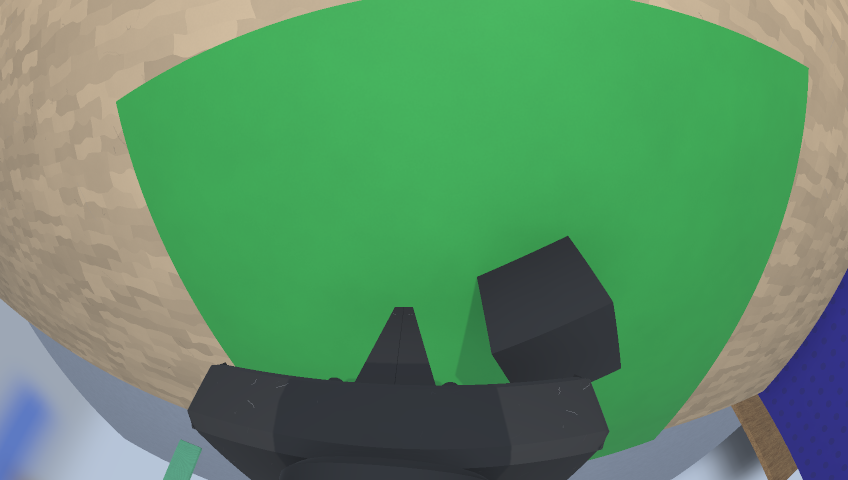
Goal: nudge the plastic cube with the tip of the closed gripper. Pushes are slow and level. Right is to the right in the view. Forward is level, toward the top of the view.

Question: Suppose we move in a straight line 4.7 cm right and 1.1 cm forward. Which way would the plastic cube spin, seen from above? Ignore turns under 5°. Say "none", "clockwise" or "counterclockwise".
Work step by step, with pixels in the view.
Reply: The push goes from (404, 316) to (512, 297).
In the view, it goes mostly right.
The center of mass is at (550, 323). Projected to the push's height, it's at (542, 304).
The push's line passes above the center of mass.
Pushing right, above the center of mass, turns it clockwise.
Answer: clockwise

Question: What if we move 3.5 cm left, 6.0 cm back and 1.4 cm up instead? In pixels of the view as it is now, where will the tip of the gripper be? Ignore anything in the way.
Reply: (344, 406)

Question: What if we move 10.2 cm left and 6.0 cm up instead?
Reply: (157, 391)
